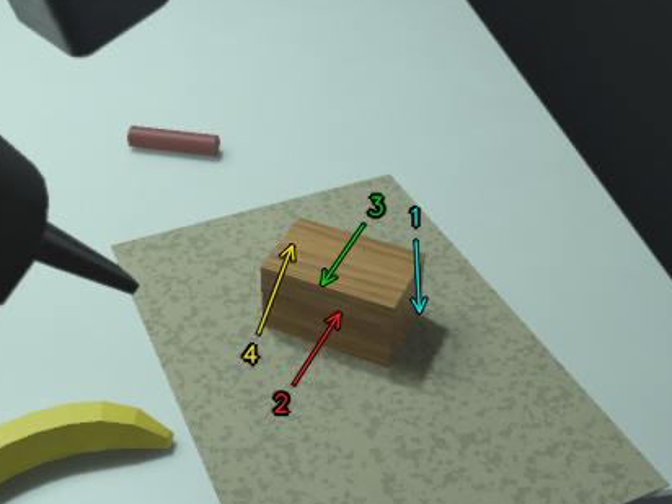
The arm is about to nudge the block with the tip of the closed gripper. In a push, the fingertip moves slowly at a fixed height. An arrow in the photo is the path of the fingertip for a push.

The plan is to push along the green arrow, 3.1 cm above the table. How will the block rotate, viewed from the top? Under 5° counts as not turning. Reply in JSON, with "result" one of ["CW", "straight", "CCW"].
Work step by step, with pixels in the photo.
The push goes from [363, 224] to [322, 284].
In the photo, it goes mostly down.
The center of mass is at [342, 290]. Projected to the push's height, it's at [342, 281].
The push's line passes left of the center of mass.
Pushing down, left of the center of mass, turns it counterclockwise.
Answer: {"result": "CCW"}
